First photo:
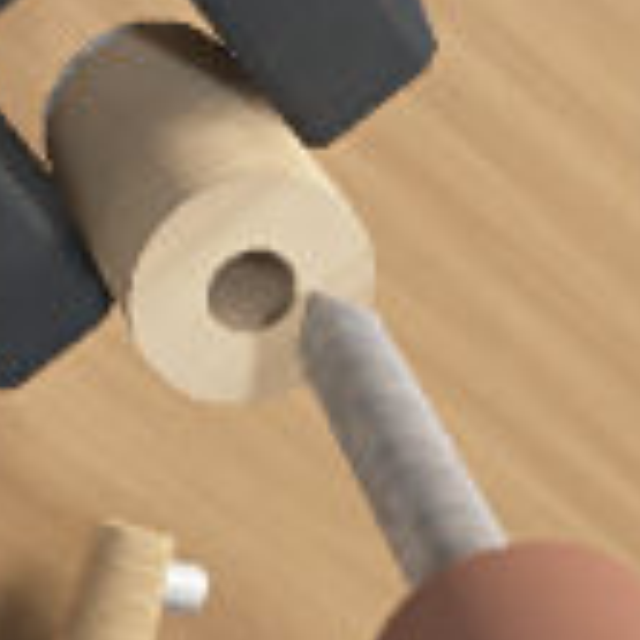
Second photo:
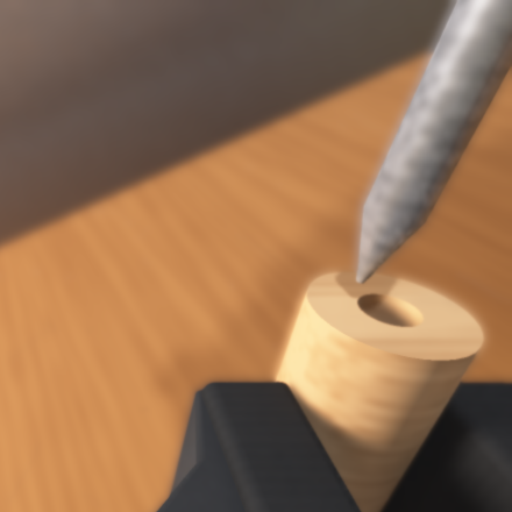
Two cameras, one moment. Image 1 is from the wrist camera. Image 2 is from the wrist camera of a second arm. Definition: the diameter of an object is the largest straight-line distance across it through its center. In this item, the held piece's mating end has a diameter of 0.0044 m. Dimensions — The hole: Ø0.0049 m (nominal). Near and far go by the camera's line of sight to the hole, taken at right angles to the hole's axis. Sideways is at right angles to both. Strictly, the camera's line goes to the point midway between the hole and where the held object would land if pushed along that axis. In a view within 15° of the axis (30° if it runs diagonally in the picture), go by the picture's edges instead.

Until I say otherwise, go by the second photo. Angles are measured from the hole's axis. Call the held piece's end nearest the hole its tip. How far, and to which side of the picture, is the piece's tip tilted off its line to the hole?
3° to the left
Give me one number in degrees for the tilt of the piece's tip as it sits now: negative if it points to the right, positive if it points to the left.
+3°
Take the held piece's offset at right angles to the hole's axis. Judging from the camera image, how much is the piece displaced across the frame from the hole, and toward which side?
3 mm toward the left
